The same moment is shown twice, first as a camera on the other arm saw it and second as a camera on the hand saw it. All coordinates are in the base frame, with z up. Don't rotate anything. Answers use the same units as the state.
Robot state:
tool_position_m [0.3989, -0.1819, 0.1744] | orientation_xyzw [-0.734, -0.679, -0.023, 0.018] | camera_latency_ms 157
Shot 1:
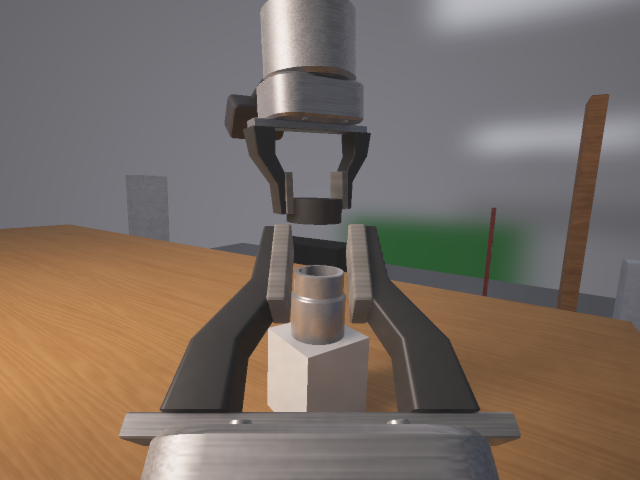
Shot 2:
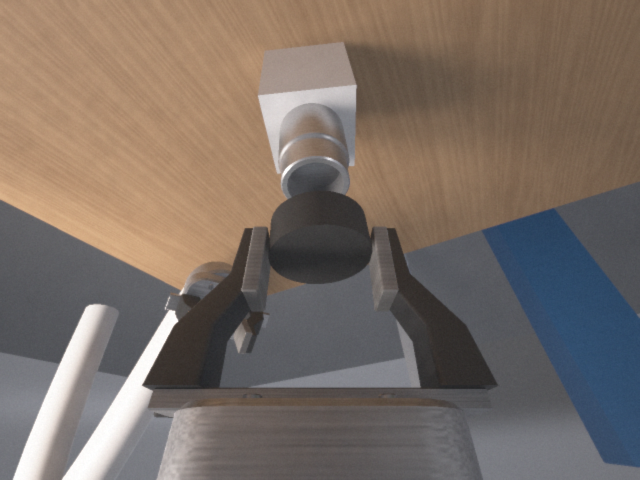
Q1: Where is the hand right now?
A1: [0.3989, -0.1819, 0.1744]

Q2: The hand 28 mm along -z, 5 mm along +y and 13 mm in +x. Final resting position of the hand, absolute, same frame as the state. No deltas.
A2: [0.4119, -0.1769, 0.1464]

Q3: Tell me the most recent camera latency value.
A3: 157 ms
